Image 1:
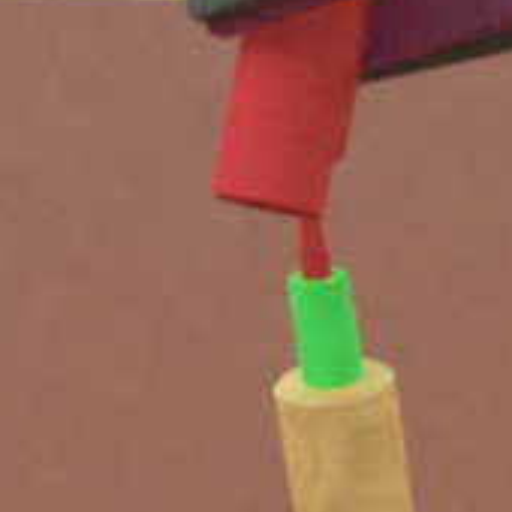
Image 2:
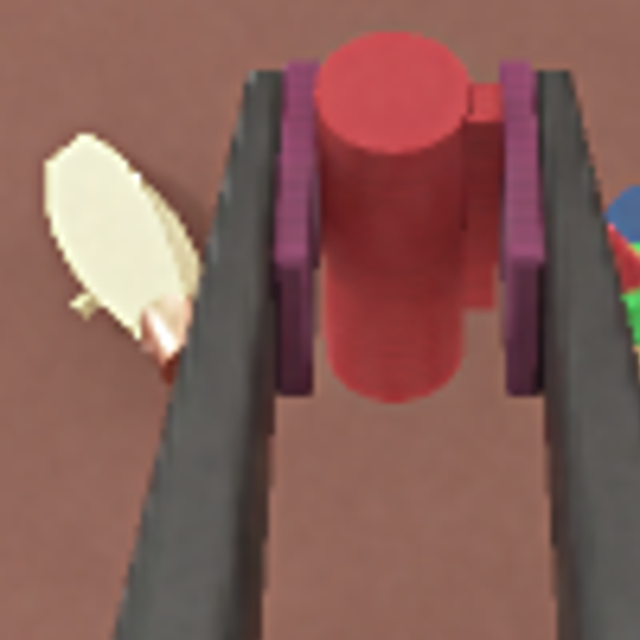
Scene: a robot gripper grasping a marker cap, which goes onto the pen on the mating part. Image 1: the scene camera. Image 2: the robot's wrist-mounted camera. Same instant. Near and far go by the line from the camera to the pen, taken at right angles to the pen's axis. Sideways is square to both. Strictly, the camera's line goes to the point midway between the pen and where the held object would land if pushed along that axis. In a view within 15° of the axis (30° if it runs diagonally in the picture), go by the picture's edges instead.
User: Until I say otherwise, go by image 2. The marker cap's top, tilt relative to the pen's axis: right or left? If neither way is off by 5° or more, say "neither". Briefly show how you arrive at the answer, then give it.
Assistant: Lower end at (394, 345)
30 mm back along its center line: (393, 107)
If it were straight, that would be at (198, 141)
The difference has a component of 169.1 px right
At about 13.9 px/mm, that's 169.1 / 13.9 = 12.2 mm
Its top leans asin(12.2 / 30) = 24° that way, so its lower end points left
Answer: Right
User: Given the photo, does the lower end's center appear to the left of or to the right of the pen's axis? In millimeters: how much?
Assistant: Left, 18.3 mm
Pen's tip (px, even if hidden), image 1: (306, 206)
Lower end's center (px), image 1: (267, 208)
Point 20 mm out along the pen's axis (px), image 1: (277, 20)
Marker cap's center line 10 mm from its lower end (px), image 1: (286, 108)
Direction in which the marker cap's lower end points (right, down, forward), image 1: [-0.19, 0.98, 0.04]
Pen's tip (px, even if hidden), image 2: (590, 224)
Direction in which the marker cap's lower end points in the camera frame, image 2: [0.00, 0.66, 0.76]
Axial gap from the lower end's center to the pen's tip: 5.4 mm
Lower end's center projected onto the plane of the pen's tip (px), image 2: (426, 378)
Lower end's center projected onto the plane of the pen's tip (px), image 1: (276, 260)
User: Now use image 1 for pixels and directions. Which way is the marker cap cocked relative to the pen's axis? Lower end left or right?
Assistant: Left
